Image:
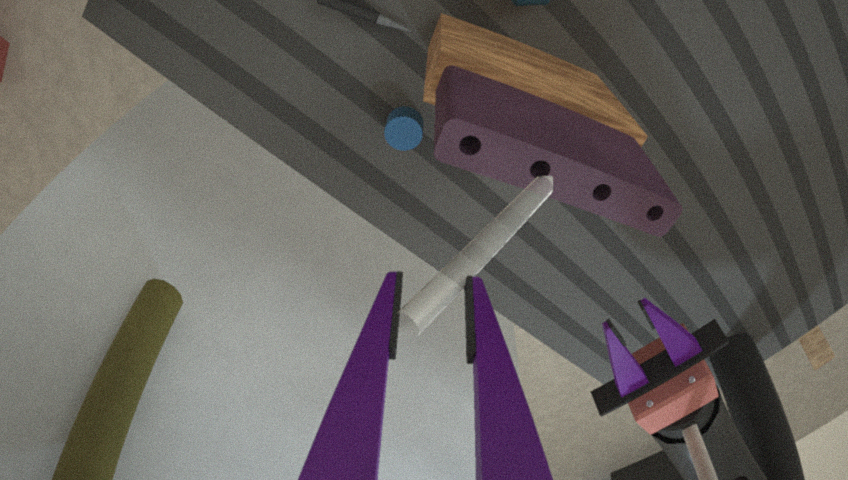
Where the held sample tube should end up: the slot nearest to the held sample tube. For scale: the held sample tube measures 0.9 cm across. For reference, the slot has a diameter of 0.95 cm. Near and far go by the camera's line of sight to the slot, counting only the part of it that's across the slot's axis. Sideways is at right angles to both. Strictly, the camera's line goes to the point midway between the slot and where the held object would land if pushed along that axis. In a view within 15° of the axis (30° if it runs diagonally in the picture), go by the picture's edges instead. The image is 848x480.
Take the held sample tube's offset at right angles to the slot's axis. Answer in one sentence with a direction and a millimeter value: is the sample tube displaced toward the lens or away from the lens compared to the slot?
It is displaced 1 mm toward the lens.
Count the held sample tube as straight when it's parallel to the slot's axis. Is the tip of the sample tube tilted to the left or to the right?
The tip is tilted to the right.
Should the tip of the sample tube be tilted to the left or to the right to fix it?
The tip should be tilted to the left.
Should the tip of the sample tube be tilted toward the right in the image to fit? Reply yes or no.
no
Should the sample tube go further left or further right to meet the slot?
left
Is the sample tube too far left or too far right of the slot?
right
